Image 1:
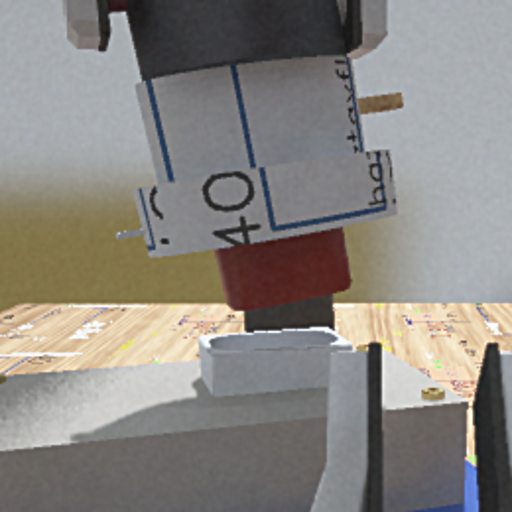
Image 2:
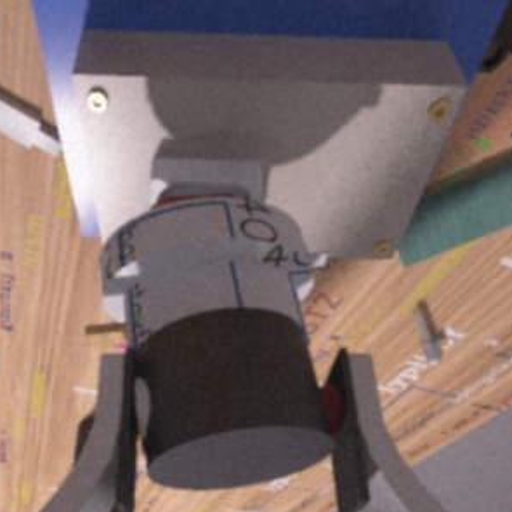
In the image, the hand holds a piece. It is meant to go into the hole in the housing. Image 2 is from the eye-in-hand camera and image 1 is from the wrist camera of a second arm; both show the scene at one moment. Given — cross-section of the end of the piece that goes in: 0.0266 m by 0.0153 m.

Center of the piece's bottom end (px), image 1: [290, 298]
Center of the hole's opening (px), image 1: [274, 339]
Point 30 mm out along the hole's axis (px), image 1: [267, 196]
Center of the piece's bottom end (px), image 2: [196, 217]
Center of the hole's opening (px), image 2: [205, 211]
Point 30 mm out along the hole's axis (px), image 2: [206, 288]
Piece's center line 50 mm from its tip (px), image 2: [225, 377]
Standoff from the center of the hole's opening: 9.8 mm
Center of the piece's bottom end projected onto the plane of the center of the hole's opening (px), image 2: [196, 194]
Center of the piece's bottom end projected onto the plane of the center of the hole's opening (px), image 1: [292, 344]
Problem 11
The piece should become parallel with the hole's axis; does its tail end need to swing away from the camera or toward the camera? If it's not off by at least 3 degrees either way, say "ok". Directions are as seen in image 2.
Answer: Toward
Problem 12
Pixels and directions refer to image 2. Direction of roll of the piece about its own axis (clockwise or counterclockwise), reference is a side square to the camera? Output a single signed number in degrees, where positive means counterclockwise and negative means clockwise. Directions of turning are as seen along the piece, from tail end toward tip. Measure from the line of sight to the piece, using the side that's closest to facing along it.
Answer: -9
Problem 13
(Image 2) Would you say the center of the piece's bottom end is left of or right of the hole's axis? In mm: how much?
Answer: Left, 2.6 mm
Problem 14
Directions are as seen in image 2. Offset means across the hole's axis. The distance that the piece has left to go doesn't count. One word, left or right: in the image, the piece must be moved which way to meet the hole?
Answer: right
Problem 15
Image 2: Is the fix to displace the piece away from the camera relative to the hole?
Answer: Yes
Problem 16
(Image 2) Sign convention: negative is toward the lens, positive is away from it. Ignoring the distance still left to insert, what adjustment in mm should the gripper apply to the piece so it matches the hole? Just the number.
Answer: 5.6
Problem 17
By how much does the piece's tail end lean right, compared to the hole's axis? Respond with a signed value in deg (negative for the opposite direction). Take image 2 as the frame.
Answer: +8
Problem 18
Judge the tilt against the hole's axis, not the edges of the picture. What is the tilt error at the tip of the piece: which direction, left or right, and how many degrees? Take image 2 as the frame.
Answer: Left, 8°
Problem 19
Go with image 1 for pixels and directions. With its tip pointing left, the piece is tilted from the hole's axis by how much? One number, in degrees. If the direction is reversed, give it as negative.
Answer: -9
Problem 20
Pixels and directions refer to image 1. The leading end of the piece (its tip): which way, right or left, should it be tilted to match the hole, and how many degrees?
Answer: Left, 9°
